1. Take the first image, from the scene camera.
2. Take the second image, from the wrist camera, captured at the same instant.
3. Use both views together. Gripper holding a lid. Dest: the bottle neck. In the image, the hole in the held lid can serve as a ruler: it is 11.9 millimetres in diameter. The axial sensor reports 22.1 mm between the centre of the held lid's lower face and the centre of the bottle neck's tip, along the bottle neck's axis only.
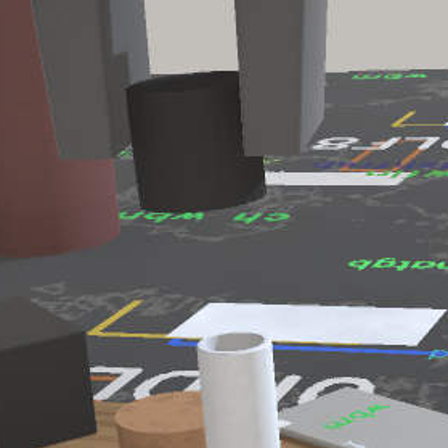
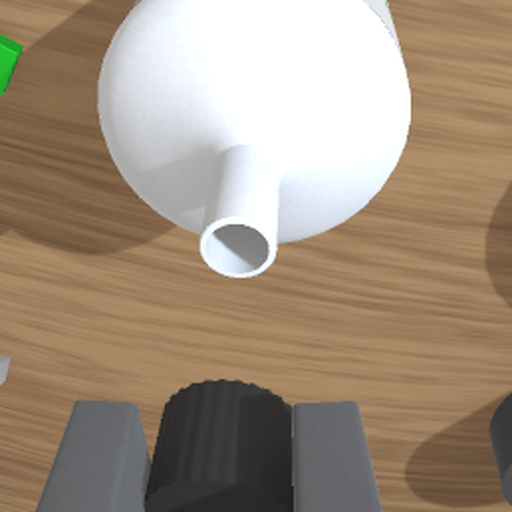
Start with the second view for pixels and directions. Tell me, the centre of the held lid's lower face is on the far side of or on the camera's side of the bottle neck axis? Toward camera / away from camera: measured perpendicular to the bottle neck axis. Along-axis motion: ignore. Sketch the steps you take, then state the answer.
The second view: leading end at x=230, y=424, bottle neck at x=237, y=249
The first view: leading end at x=203, y=198, bottle neck at x=233, y=341
Let g be the gap along the axis, d the offset away from the second view's camera, and s the offset to the right in the second view
s ≈ 1.3 mm
In the second view it looks 21.3 mm out along the axis: 0.61 g + 0.79 d - 0.01 s = 21.3
In the first view it looks 18.2 mm out along the axis: 0.95 g - 0.28 d - 0.1 s = 18.2
Solving: g = 22.2 mm, d = 9.8 mm
Final answer: Far side
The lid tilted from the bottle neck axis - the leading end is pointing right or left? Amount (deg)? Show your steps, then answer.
Leading end at x=230, y=424
10 mm back along its center line: x=222, y=490
If it were straight, that would be at x=224, y=490
The difference has a component of 2.6 px left
At about 9.34 px/mm, that's 2.6 / 9.34 = 0.3 mm
Its rear end leans asin(0.3 / 10) = 2° that way, so its leading end points right
Final answer: Right, 2 degrees
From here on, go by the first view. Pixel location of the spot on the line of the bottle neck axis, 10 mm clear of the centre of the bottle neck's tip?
x=227, y=270
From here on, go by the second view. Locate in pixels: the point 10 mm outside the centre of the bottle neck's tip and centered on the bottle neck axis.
x=232, y=298
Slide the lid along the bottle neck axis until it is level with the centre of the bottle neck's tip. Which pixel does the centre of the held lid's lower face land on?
x=241, y=305
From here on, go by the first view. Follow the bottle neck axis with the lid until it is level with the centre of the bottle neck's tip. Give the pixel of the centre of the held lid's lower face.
x=219, y=365
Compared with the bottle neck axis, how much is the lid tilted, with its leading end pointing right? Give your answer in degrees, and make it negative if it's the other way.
1
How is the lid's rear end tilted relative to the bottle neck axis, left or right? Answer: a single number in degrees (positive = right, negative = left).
-1
